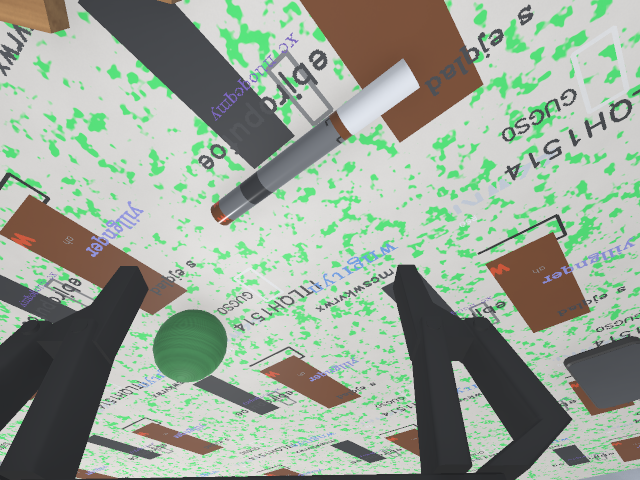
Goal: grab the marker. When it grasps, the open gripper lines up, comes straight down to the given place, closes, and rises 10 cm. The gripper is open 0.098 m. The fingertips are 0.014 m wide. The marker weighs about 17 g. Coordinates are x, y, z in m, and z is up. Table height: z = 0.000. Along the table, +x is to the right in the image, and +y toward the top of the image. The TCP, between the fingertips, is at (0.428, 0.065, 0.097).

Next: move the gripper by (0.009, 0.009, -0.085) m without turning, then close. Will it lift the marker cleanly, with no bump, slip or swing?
No.

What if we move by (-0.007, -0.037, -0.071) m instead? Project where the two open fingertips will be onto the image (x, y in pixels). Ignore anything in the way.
(195, 235) and (353, 235)

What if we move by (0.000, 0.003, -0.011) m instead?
(152, 253) and (392, 252)

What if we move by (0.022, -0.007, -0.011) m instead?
(209, 269) and (438, 268)

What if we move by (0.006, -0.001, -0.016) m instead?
(173, 252) and (401, 251)
